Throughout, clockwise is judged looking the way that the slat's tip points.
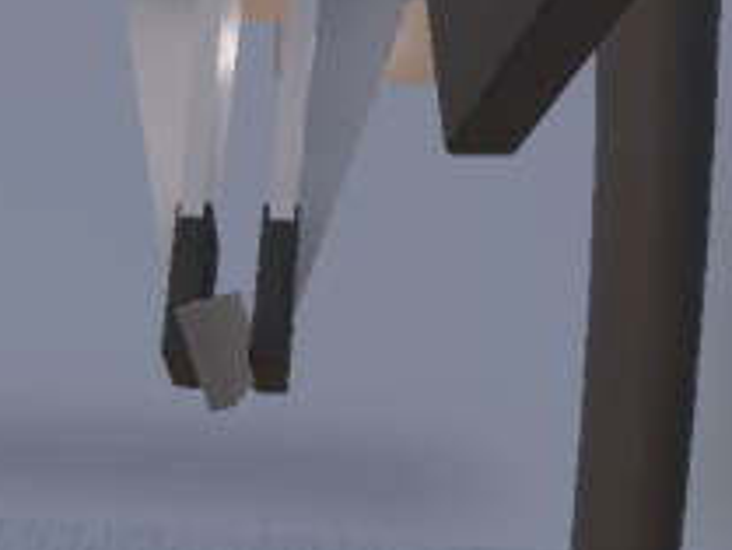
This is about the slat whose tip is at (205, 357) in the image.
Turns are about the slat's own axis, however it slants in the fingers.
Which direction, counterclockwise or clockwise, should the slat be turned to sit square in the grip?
counterclockwise
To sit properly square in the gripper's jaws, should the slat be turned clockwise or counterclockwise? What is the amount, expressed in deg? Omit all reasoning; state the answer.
counterclockwise, 22°
